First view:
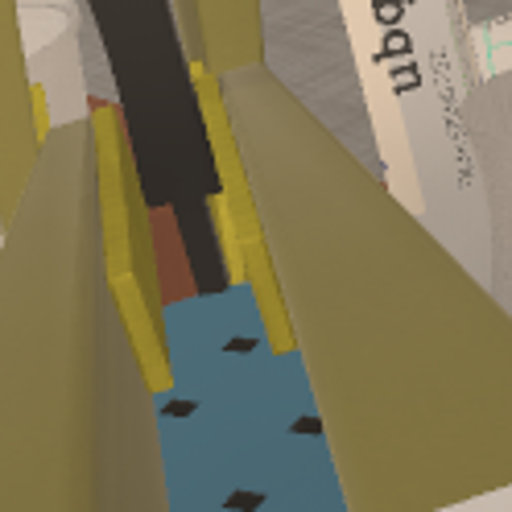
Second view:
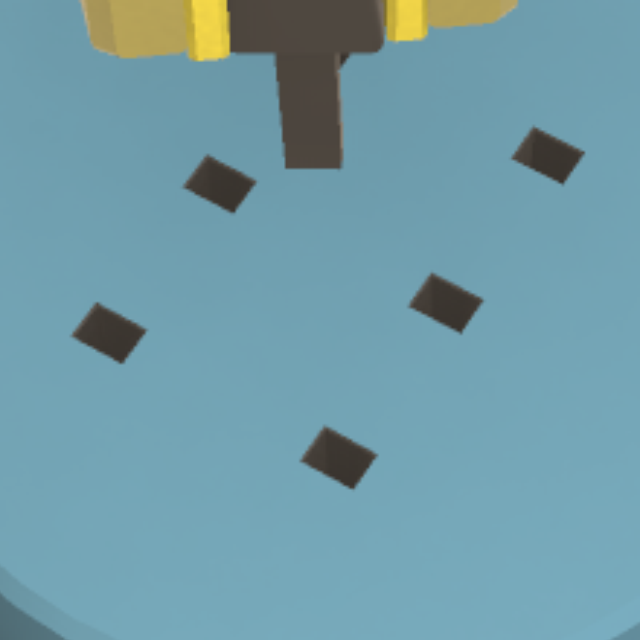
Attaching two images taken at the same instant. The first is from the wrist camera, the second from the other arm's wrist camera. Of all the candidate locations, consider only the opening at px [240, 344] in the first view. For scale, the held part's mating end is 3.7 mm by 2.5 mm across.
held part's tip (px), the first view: (214, 288)
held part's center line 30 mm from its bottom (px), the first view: (145, 54)
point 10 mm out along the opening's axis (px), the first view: (220, 278)
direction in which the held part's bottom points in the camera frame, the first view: [0.29, 0.92, 0.25]
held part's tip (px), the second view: (314, 153)
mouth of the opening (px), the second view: (338, 457)
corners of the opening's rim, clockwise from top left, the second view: (325, 428), (374, 455), (352, 487), (302, 460)
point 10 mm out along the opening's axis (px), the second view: (335, 383)
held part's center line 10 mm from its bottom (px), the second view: (306, 51)
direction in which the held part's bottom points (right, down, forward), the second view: [0.01, 0.35, 0.94]
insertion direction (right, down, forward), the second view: [-0.01, 0.34, 0.94]
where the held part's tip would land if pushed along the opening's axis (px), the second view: (321, 287)
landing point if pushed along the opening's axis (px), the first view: (248, 398)
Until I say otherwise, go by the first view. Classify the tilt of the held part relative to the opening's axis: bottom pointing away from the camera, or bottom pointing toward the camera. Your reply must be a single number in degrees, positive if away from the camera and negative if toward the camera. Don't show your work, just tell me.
1
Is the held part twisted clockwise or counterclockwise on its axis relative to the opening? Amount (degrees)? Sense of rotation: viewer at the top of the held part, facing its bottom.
counterclockwise, 30 deg
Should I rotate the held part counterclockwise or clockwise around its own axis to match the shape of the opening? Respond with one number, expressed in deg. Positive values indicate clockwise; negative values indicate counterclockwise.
30
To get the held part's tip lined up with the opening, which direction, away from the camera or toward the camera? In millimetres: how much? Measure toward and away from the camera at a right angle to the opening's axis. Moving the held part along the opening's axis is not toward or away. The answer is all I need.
away, 14 mm
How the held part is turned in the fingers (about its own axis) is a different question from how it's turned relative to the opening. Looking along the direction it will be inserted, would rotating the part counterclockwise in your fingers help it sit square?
Yes
